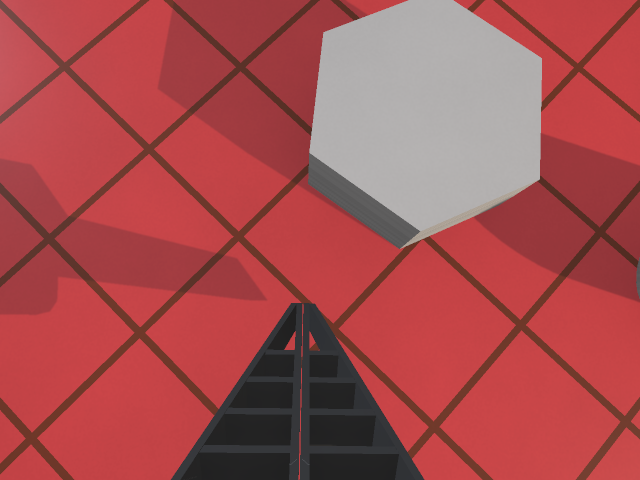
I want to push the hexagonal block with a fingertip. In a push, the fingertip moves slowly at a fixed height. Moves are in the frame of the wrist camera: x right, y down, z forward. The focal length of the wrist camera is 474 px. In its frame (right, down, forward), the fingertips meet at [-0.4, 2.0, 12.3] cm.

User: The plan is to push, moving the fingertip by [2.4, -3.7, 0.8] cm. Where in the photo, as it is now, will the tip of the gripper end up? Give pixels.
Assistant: [389, 179]

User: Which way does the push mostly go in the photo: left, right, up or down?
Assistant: up

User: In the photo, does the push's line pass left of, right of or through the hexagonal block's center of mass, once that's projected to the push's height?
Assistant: Through it

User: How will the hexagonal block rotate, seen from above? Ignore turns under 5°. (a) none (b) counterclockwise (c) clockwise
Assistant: a

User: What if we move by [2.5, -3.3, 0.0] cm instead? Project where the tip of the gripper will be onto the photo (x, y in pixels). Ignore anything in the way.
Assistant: [397, 190]
